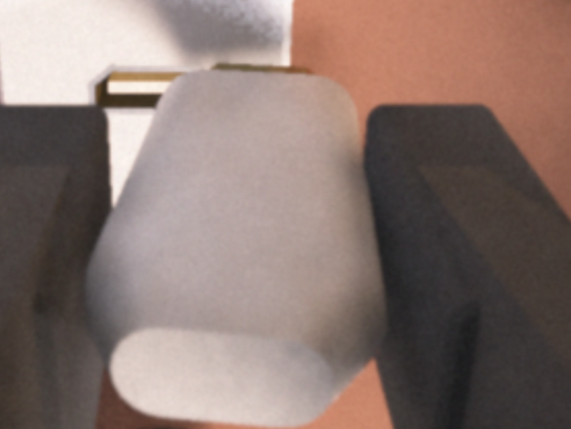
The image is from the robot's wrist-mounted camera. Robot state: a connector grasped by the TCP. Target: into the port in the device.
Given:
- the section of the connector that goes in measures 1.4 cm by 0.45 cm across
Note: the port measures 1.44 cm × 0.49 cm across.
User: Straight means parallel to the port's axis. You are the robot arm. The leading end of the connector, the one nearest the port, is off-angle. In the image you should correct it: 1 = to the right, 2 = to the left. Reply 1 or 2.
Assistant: 2

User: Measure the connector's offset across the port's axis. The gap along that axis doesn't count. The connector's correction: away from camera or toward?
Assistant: Away from the camera.

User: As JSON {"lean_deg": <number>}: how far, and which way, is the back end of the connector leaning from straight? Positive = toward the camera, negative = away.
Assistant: {"lean_deg": 5}

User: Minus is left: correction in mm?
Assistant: -12.0 mm

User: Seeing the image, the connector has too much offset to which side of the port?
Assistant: The right

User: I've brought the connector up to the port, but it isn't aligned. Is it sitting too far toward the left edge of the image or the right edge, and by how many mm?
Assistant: The right edge, 12.0 mm
